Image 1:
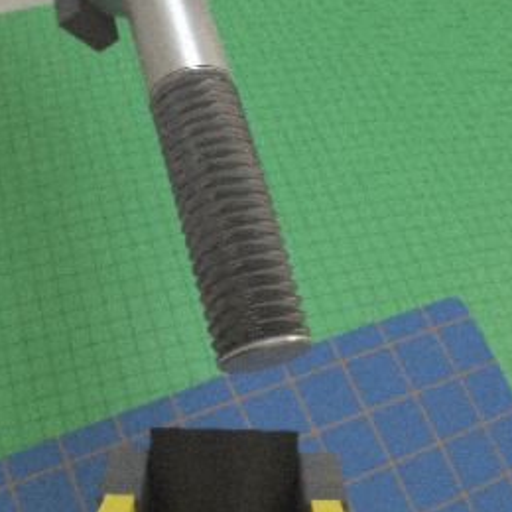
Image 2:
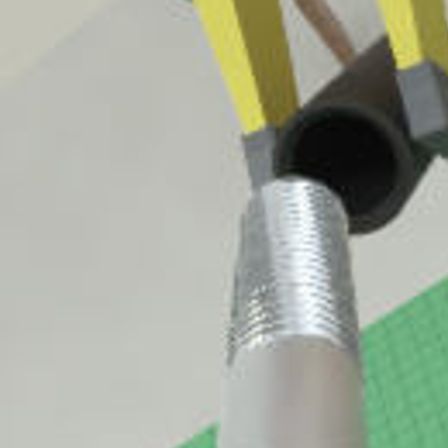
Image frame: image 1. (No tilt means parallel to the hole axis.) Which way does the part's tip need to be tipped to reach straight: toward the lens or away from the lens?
Away from the lens, by 7°.
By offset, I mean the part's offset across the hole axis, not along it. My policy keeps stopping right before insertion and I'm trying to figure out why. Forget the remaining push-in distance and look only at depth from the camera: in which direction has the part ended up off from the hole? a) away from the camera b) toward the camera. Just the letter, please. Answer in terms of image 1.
a
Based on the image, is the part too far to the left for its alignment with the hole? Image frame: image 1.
No
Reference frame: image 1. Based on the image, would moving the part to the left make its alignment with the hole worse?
No
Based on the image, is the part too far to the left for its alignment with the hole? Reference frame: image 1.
No
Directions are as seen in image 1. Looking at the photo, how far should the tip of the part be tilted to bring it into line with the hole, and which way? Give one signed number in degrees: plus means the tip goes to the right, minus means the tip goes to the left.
-15°
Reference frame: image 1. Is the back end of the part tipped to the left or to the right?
left
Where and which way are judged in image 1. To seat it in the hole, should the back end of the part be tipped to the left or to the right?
right
